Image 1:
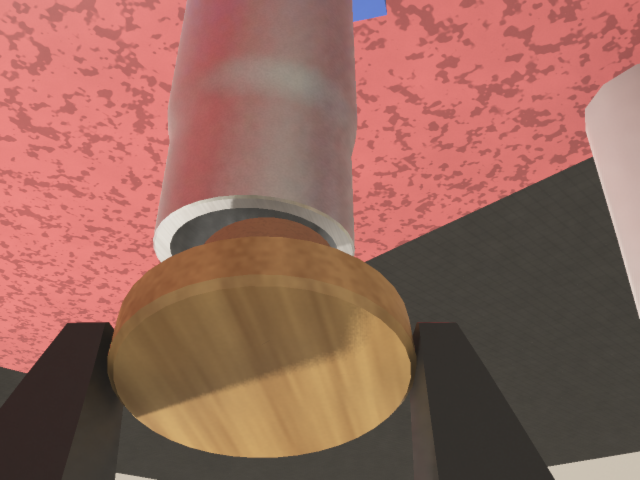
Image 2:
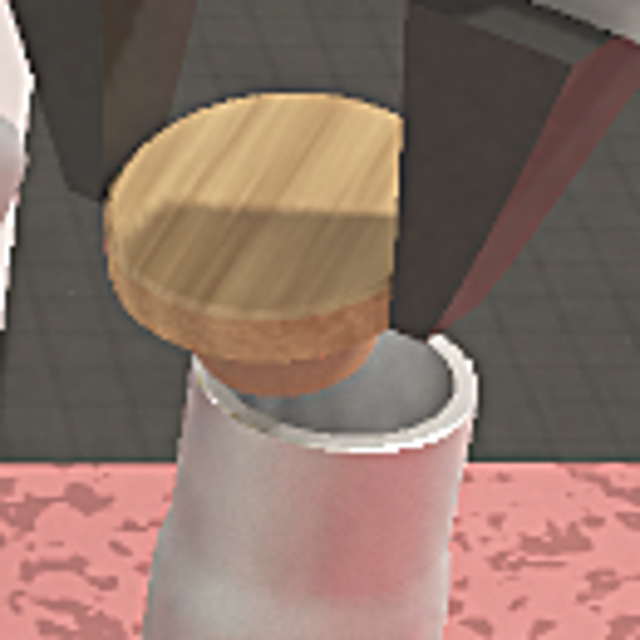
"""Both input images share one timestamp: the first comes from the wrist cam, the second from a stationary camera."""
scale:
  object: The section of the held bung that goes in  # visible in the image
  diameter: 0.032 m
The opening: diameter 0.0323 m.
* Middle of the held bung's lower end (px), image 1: [267, 270]
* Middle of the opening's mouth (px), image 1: [255, 255]
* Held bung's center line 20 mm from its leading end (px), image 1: [265, 365]
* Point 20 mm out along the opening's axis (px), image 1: [248, 353]
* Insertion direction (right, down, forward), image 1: [0.00, -0.85, 0.53]
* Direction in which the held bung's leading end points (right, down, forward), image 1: [-0.05, -0.68, 0.73]
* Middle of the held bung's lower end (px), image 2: [285, 334]
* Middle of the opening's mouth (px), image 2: [335, 371]
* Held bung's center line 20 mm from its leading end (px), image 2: [278, 219]
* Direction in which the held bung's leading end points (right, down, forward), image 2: [0.18, 0.64, 0.75]
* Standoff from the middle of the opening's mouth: 8.4 mm
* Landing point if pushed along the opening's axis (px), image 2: [276, 388]
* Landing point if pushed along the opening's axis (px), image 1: [269, 229]
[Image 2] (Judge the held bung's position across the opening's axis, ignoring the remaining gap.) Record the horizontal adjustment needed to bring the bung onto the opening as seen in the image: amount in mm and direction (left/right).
7.4 mm right
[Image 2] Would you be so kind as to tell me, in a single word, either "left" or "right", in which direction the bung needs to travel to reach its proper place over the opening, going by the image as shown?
right
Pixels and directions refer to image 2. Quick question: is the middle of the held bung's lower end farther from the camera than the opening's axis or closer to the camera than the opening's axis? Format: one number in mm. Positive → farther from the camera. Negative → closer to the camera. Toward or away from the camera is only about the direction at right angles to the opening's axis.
-6.4
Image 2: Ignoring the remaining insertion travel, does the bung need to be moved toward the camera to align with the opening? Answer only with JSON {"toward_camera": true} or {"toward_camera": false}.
{"toward_camera": false}
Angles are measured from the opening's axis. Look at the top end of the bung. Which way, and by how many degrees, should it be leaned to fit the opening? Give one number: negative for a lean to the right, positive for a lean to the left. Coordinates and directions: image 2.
-9.4°
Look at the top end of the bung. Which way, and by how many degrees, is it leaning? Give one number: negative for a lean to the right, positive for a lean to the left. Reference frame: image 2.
+9.4°
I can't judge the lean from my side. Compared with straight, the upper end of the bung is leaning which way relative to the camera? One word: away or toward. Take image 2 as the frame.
toward
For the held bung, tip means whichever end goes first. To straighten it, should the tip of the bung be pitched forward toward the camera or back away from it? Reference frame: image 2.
The tip should be pitched forward toward the camera.
